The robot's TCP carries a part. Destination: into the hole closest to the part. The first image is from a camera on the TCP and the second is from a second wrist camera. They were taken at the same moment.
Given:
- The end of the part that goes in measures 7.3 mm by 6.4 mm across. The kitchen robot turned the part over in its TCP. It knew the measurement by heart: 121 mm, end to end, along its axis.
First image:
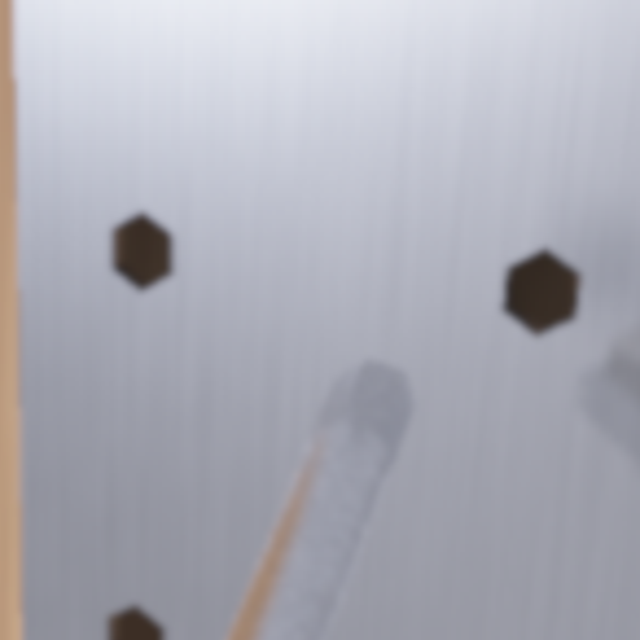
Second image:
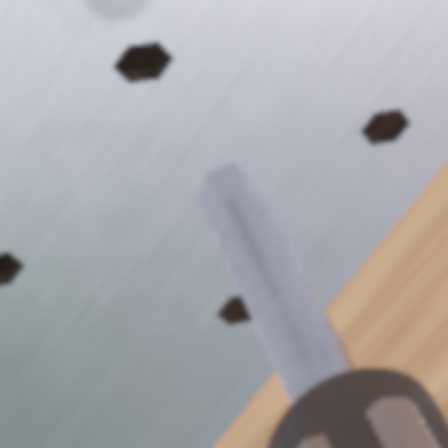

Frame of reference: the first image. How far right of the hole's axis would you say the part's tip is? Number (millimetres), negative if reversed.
-4.5

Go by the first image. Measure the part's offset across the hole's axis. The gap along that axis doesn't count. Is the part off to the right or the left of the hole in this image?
The left
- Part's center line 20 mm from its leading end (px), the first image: (318, 533)

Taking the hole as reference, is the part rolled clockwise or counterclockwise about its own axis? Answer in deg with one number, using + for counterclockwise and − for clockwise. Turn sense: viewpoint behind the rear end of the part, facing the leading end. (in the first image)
10.5

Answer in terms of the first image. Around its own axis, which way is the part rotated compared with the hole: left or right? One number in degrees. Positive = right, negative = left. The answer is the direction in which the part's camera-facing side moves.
-10.5
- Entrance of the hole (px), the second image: (143, 62)
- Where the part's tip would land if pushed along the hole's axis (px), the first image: (488, 317)
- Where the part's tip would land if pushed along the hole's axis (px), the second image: (184, 56)

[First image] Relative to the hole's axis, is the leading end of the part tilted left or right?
Left
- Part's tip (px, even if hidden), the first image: (375, 391)
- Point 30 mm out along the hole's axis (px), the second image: (188, 220)
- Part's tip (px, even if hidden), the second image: (225, 187)

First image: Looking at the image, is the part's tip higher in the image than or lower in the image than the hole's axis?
Lower

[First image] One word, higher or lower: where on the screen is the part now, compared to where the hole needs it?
lower

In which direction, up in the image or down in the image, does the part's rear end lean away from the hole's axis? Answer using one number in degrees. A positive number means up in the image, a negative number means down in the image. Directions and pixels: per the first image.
-17.1

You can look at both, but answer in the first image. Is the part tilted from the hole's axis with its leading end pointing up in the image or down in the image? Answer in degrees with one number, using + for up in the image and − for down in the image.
17.1
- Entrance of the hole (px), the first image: (541, 292)
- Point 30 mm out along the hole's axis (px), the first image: (409, 379)

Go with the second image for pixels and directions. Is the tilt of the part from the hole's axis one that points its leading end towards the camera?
No

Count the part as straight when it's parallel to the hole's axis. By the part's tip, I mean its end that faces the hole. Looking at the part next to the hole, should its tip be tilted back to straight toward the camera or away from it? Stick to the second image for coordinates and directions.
Its tip should be tilted back toward the camera.
